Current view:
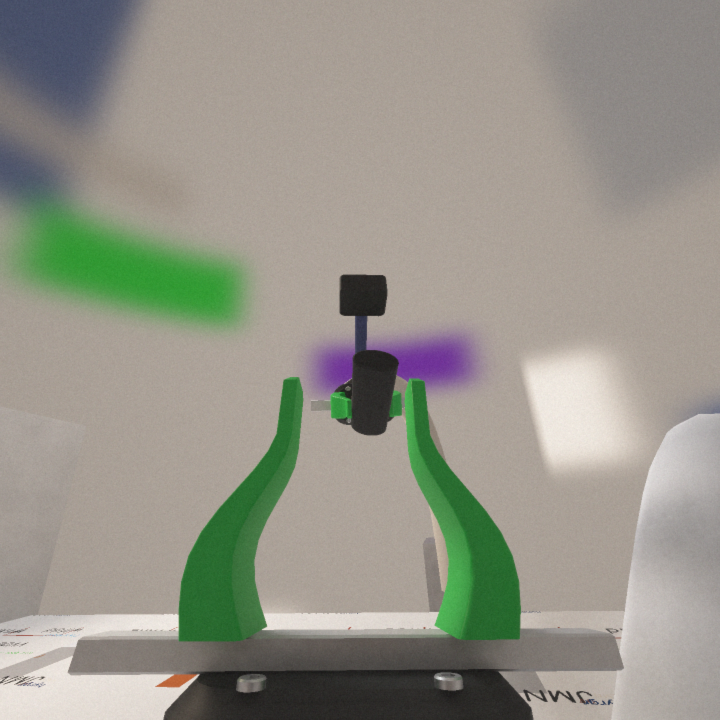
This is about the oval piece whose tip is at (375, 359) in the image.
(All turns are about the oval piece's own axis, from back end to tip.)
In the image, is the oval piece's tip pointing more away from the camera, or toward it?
Toward
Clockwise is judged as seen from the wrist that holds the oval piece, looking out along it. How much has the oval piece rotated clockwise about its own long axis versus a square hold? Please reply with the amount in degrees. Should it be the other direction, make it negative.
-12
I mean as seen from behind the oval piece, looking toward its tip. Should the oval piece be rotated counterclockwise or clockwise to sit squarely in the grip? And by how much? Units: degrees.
Clockwise, 12 degrees
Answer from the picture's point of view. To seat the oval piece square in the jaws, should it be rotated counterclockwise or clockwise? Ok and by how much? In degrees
Counterclockwise, 12 degrees
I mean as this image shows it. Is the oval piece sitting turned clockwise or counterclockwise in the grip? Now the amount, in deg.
Clockwise, 12 degrees
